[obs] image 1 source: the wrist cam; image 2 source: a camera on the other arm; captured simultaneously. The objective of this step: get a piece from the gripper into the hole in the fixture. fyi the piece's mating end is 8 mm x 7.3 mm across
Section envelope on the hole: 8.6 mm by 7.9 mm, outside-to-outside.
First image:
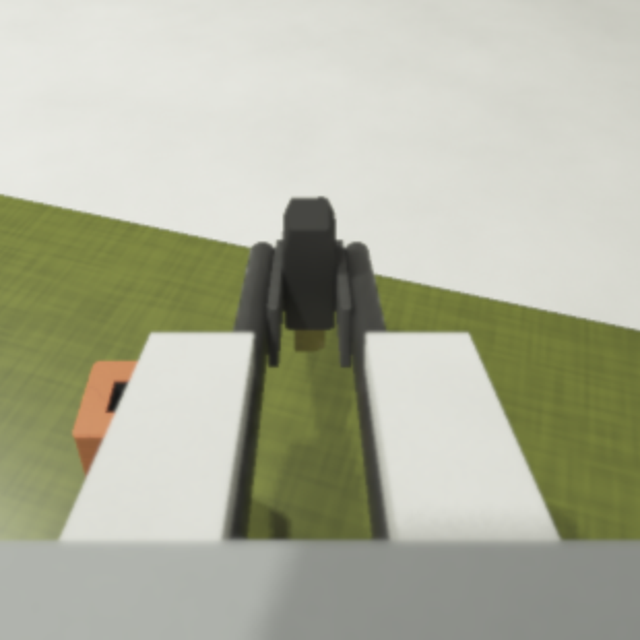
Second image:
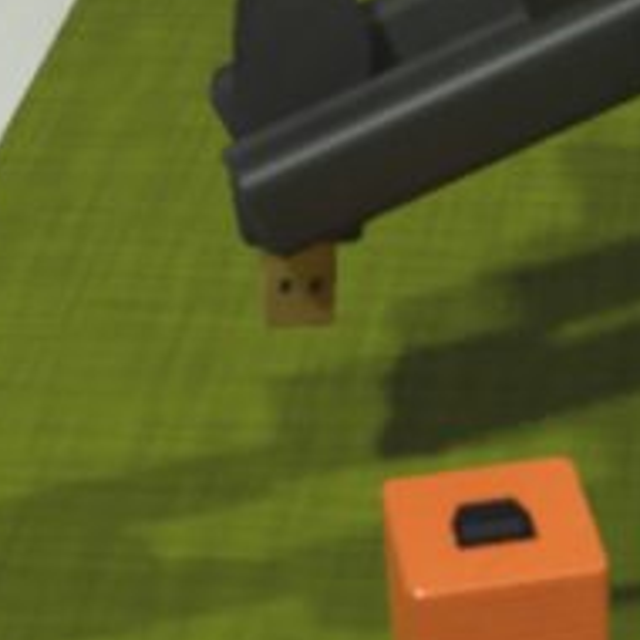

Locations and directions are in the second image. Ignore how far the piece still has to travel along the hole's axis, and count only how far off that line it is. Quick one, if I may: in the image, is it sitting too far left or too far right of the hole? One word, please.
left
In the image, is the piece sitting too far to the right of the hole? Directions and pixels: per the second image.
No
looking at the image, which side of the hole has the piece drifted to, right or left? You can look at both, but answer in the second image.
left
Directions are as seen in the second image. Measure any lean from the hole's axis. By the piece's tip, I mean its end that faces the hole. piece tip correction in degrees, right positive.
5.4
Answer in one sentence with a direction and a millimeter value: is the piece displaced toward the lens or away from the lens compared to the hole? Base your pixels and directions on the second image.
It is displaced 40 mm away from the lens.
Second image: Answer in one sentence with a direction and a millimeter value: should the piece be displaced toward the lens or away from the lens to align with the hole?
It should be displaced 40 mm toward the lens.
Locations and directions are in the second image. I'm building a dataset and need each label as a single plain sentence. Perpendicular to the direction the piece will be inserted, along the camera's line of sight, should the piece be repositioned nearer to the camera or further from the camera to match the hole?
It should be repositioned nearer to the camera.
